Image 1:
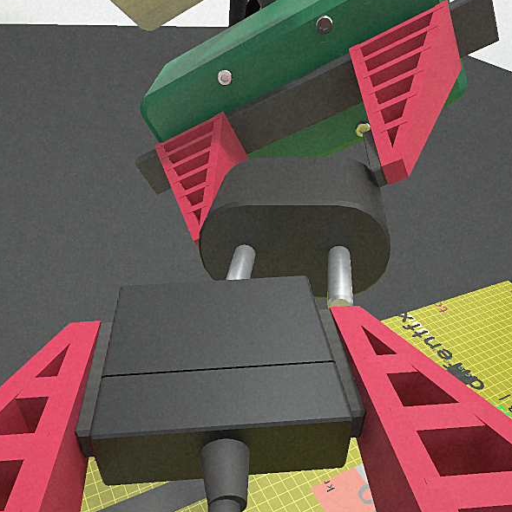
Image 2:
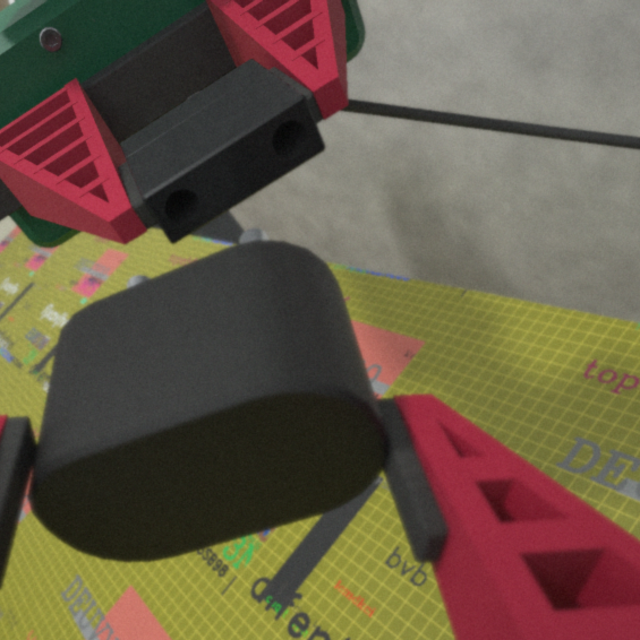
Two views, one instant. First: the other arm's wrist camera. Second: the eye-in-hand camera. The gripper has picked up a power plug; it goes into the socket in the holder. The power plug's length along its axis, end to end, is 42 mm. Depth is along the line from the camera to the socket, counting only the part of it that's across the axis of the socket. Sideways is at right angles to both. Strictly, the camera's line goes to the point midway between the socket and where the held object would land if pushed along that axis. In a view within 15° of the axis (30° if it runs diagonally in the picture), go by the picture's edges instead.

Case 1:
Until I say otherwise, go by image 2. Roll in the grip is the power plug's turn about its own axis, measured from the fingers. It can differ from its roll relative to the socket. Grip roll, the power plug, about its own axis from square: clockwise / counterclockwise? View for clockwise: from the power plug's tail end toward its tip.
Counterclockwise
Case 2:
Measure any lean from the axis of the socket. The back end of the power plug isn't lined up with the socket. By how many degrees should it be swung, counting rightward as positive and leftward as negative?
+13.0°
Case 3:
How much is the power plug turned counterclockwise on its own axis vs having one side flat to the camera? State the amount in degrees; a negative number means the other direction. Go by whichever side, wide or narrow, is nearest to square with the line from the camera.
23.2
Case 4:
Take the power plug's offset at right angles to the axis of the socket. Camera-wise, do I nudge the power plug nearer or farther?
nearer
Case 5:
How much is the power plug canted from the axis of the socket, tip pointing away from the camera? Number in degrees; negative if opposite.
-0.9
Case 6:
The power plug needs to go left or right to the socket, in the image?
Right
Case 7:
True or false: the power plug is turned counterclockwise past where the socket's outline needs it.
False
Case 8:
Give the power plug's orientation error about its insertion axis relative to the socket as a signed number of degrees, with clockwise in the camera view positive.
3.2°
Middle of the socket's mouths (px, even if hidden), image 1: [215, 303]
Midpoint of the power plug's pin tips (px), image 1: [284, 304]
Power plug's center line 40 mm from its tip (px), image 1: [297, 205]
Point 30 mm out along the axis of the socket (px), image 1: [210, 213]
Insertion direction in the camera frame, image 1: [0.07, 0.60, -0.80]
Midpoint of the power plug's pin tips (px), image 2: [196, 262]
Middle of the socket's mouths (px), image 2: [235, 173]
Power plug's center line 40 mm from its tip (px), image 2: [206, 470]
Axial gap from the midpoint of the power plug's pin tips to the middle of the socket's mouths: 6.1 mm
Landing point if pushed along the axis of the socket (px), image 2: [188, 245]
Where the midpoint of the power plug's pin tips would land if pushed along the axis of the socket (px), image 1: [290, 327]
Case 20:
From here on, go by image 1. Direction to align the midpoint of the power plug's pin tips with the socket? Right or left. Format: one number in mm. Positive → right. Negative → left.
-11.2
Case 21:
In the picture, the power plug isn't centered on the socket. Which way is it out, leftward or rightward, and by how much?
Rightward, 11.2 mm
